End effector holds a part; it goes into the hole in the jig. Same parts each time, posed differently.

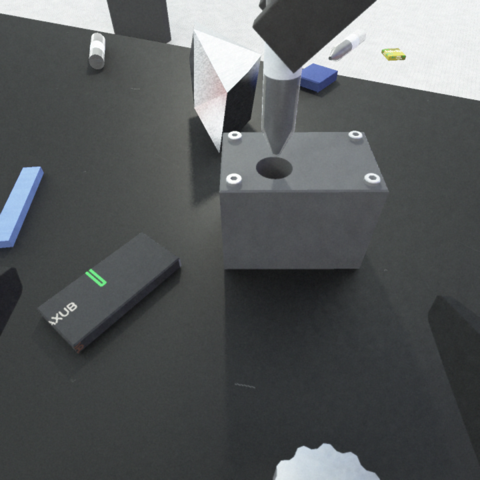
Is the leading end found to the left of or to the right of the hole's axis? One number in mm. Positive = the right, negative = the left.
0.2
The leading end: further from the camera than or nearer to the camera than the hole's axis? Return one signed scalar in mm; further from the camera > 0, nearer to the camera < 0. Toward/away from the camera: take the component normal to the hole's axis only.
2.7
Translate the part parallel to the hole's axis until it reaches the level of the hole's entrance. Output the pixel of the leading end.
(275, 163)
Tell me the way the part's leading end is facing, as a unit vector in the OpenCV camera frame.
[0.01, 0.67, 0.74]

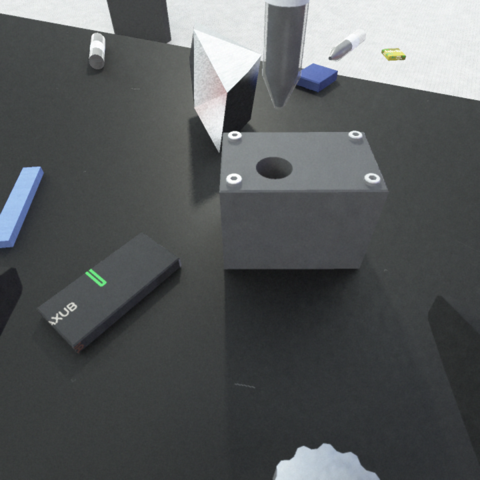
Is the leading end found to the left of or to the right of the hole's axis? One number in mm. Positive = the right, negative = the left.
0.0
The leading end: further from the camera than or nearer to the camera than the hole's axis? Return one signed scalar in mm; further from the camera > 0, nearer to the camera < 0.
0.0
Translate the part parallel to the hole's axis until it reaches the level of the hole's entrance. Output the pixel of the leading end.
(274, 167)
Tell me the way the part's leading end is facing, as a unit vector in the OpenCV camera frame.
[0.01, 0.67, 0.74]
